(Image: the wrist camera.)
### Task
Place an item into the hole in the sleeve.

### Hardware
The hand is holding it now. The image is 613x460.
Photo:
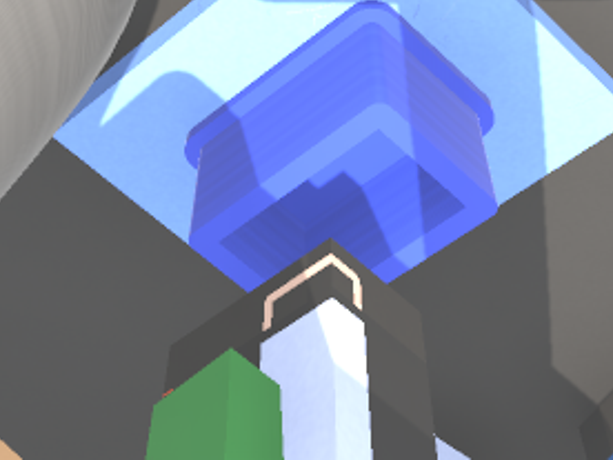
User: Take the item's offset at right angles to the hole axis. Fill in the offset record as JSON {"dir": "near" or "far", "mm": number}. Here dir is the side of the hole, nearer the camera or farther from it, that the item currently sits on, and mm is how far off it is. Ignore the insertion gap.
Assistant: {"dir": "far", "mm": 5.5}

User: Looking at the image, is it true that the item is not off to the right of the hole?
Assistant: Yes
